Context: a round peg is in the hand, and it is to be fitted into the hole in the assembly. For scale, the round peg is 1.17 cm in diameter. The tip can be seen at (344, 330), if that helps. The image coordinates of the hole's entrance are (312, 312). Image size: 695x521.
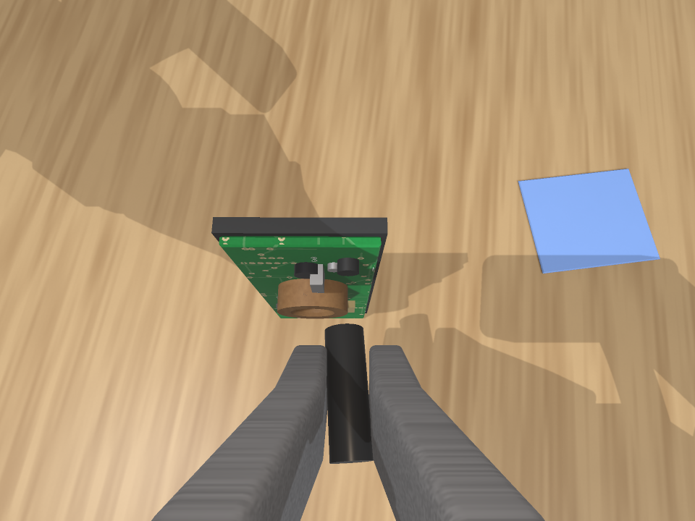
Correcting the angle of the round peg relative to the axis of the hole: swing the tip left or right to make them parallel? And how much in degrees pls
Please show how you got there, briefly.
Tip at (344, 330)
30 mm back along its center line: (350, 436)
If it were straight, that would be at (343, 437)
The difference has a component of 5.7 px right
At about 3.63 px/mm, that's 5.7 / 3.63 = 1.6 mm
Its rear end leans asin(1.6 / 30) = 3° that way, so its tip points left
Final answer: 3° right
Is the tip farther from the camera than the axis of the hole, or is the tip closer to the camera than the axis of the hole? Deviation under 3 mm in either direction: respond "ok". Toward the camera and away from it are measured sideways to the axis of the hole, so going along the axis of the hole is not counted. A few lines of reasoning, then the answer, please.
Tip at (344, 330), hole at (312, 312)
Gap along the axis ≈ 6.9 mm
Pushed straight in, it lands at (344, 307)
Its miss has a component of 5.8 px closer to the camera
Scale that way ≈ 0.59 px/mm
Offset = 5.8 / 0.59 = 9.8 mm
Final answer: closer
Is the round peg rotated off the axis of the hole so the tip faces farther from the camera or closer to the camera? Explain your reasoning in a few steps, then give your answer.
If it were straight, the round peg would be seen about 82° from end-on
It's seen about 72° from end-on
Its rear end leans 82 - 72 = 10° closer to the camera, so its tip points farther from the camera
Final answer: farther
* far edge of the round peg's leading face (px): (343, 336)
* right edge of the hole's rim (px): (331, 313)
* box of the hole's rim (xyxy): [294, 309, 330, 316]
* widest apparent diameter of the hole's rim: 37 px
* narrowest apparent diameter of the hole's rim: 7 px
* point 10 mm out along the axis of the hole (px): (311, 343)
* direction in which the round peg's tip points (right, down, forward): [-0.06, -0.89, 0.46]
